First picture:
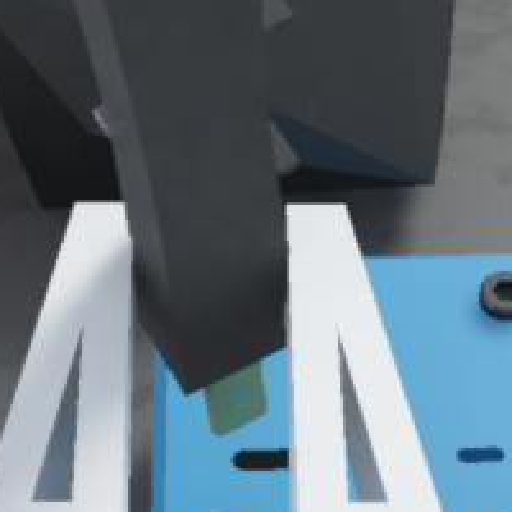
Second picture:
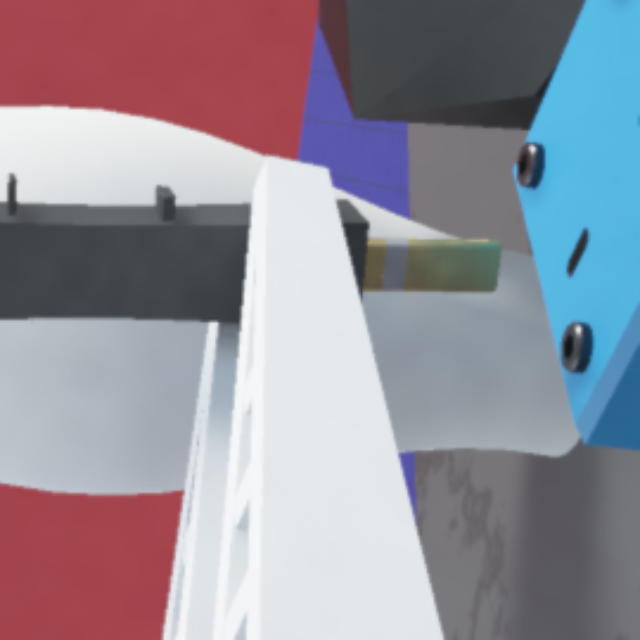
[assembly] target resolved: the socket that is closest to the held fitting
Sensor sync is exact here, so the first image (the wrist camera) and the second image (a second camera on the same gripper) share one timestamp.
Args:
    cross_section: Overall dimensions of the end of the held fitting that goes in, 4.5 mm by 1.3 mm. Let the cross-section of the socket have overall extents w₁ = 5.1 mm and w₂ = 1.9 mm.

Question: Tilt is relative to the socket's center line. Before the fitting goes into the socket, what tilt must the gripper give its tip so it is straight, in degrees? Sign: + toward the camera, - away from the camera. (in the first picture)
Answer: +5.2°
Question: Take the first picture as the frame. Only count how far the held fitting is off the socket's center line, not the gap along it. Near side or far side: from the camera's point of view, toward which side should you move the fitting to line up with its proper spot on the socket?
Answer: Far side
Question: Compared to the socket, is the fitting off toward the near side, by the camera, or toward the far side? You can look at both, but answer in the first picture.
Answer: Toward the near side, 0.9 mm.
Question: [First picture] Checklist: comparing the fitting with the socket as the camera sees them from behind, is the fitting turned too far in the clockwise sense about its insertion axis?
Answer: No
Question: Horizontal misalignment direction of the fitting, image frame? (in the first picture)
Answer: left
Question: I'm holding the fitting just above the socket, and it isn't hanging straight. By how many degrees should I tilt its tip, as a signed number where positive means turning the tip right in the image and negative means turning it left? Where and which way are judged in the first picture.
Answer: -3.6°
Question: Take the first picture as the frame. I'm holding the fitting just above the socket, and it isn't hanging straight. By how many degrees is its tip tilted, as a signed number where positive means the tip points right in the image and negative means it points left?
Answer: 3.6°
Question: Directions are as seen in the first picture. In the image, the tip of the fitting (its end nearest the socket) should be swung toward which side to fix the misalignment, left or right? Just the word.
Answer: left
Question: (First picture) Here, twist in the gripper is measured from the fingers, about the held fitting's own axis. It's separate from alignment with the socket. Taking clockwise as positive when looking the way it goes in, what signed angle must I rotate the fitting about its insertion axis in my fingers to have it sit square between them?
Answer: 27.5°
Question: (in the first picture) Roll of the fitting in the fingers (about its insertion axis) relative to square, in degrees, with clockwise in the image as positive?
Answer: -27.5°
